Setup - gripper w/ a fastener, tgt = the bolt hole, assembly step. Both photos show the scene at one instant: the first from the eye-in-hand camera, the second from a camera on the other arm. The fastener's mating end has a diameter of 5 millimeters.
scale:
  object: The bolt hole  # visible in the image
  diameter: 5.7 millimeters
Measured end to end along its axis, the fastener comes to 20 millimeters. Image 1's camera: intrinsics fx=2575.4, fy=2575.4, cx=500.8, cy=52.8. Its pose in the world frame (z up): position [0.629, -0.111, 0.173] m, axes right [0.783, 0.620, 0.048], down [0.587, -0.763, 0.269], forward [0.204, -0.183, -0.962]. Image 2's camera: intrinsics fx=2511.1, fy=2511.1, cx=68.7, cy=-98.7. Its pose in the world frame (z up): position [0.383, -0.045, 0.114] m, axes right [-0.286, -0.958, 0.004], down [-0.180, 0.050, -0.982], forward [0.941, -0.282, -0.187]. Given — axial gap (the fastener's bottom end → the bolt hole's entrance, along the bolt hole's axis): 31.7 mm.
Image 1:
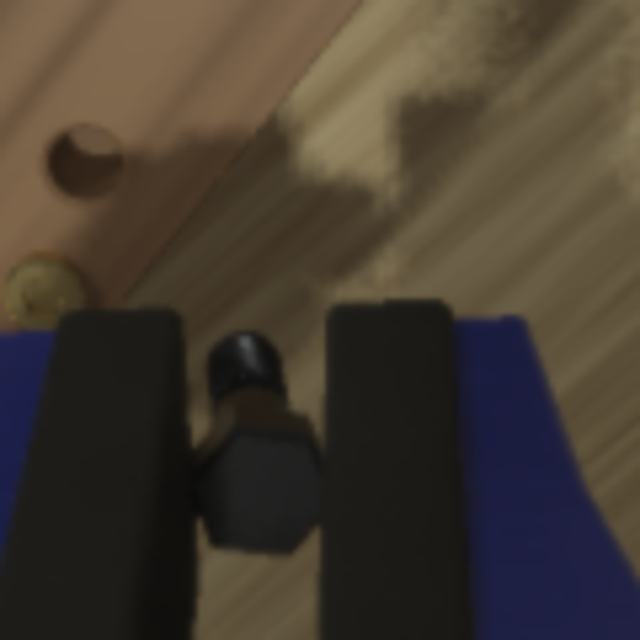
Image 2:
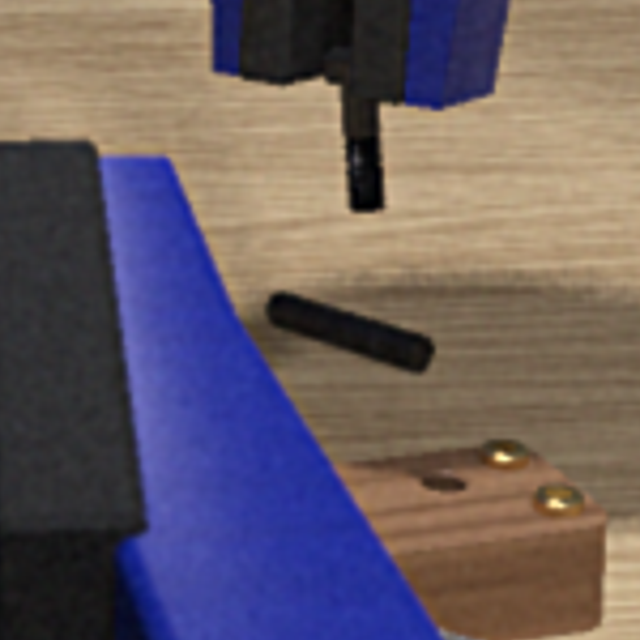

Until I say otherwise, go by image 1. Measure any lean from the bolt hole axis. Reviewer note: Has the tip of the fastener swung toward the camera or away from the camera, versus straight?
The tip has swung 2° away from the camera.
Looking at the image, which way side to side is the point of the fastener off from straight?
Left
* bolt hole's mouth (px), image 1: (84, 166)
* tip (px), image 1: (244, 364)
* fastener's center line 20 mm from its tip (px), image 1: (262, 494)
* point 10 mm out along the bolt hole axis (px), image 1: (70, 209)
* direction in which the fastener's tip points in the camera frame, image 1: [-0.15, -0.26, 0.95]
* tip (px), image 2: (367, 208)
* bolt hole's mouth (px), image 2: (444, 480)
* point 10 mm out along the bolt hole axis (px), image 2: (447, 404)
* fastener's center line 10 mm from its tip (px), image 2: (361, 130)
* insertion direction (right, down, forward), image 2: [0.00, 0.98, 0.19]
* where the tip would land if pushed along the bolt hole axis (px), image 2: (360, 446)
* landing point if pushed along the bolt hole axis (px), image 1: (264, 204)
